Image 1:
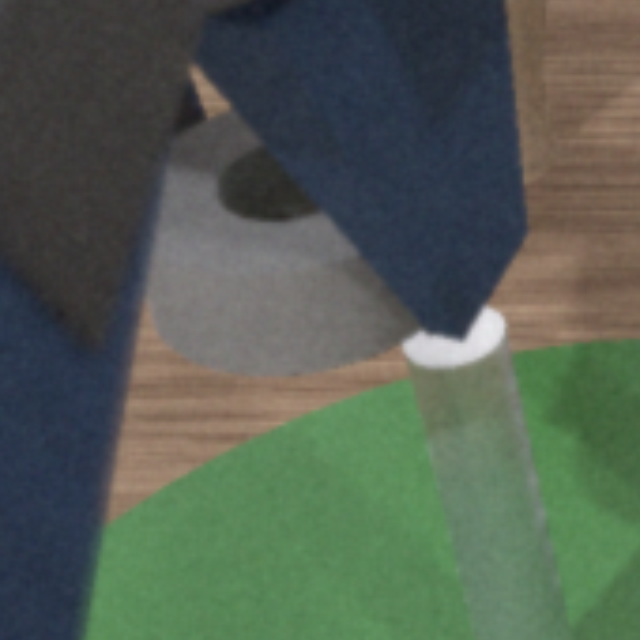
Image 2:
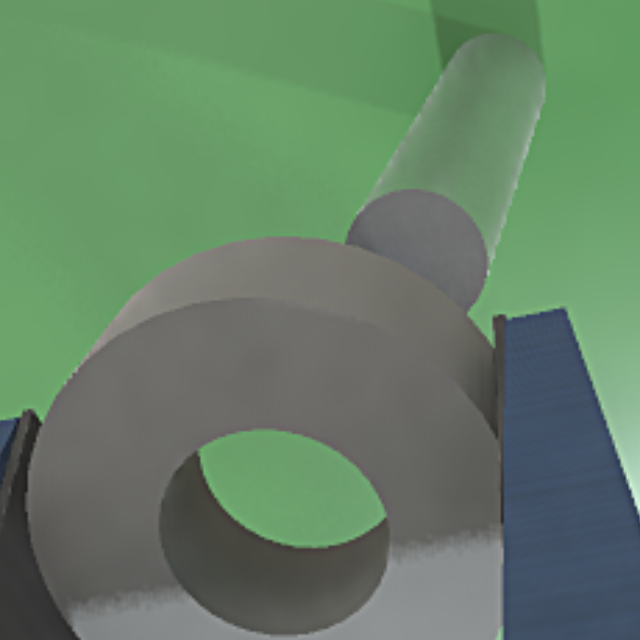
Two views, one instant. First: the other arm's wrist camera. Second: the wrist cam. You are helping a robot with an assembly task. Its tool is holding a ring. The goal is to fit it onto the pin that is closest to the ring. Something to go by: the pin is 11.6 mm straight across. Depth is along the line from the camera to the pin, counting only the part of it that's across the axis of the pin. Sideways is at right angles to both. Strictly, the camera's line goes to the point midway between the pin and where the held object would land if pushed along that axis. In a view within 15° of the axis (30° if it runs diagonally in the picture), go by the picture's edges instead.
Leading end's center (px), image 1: (313, 277)
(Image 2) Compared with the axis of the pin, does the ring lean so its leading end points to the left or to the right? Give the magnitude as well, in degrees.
3° left
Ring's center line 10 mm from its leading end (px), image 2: (282, 514)
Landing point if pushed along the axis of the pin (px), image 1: (338, 370)
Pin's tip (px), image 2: (415, 261)
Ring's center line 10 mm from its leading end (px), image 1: (298, 203)
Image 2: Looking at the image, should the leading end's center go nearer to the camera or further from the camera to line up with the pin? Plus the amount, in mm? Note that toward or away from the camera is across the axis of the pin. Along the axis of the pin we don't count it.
13.2 mm nearer
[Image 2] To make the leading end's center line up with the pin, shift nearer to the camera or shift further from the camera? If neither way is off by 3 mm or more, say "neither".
Nearer
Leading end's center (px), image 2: (303, 455)
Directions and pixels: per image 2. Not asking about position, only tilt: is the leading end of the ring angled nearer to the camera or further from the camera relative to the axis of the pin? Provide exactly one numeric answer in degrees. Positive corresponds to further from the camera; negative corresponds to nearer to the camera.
2
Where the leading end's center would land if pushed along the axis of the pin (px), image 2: (335, 388)
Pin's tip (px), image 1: (454, 335)
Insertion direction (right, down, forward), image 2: [0.12, -0.50, 0.86]
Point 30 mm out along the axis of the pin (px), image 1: (403, 114)
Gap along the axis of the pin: 13.0 mm
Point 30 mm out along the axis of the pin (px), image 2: (345, 415)
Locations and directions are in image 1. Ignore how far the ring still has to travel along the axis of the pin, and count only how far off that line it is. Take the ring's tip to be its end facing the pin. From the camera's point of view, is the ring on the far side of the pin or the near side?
The near side
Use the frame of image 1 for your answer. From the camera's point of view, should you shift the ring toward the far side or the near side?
The far side
